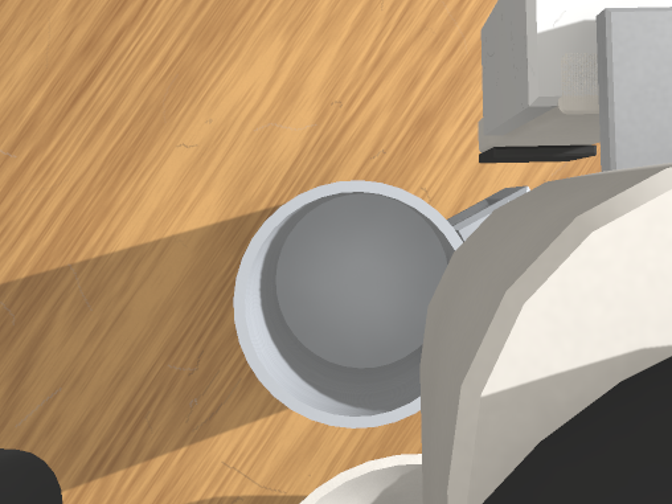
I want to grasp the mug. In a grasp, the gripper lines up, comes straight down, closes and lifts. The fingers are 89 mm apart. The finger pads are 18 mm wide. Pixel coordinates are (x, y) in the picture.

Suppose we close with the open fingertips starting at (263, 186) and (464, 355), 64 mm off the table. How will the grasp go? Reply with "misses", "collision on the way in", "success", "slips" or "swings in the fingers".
success
